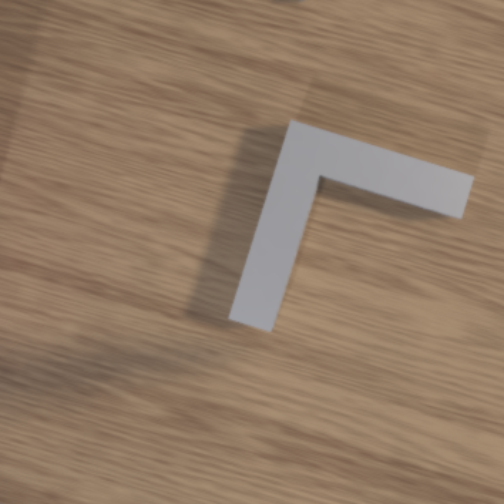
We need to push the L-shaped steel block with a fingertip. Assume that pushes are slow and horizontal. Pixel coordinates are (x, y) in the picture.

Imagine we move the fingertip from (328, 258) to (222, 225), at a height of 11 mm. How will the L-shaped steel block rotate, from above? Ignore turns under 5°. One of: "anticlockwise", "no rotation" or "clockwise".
clockwise
